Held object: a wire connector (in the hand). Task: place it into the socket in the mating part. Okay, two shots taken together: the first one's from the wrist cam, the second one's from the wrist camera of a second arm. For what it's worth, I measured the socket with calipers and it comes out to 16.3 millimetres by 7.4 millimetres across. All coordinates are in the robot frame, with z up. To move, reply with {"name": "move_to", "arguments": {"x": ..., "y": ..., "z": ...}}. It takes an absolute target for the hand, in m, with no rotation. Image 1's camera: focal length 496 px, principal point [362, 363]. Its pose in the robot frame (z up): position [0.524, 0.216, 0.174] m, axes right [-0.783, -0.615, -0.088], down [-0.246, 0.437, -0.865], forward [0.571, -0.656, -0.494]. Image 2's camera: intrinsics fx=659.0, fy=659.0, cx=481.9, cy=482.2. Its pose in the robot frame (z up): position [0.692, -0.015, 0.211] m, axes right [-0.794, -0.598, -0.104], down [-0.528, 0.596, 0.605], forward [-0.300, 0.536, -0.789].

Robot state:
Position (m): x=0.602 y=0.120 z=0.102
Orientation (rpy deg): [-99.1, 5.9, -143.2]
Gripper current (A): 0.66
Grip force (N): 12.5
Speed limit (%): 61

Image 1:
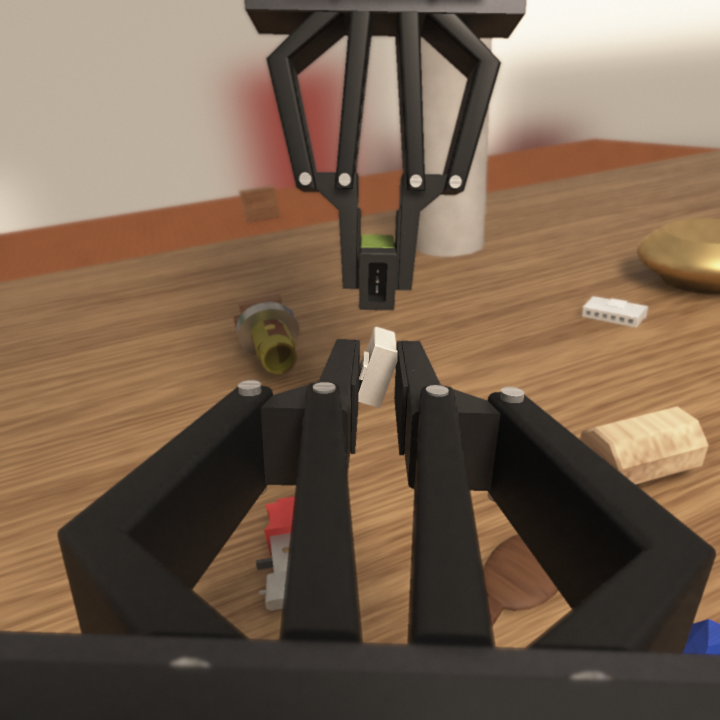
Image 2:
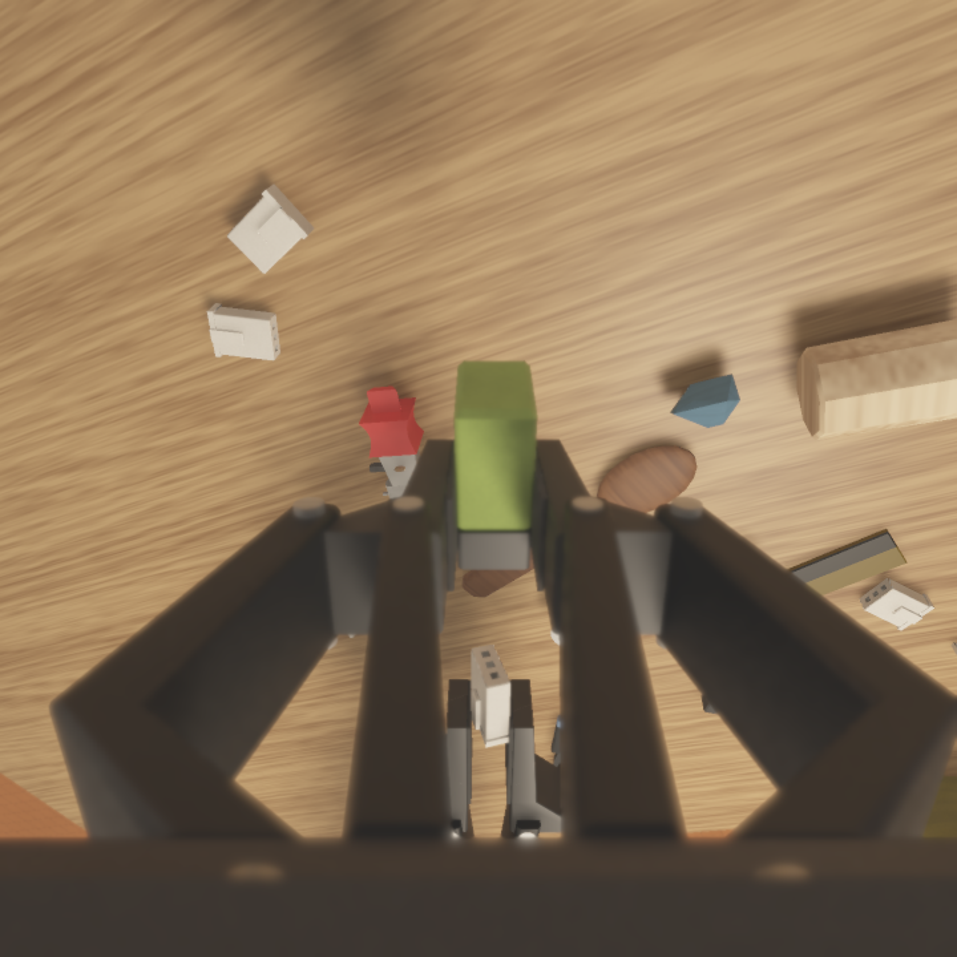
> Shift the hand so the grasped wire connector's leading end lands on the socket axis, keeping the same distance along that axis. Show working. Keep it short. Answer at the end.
Now at x=0.602 y=0.120 z=0.102
Move by x=-0.001 y=-0.001 z=0.007
x: 0.602 - 0.001 = 0.601
y: 0.120 - 0.001 = 0.119
z: 0.102 + 0.007 = 0.109
So: {"name": "move_to", "arguments": {"x": 0.601, "y": 0.119, "z": 0.109}}
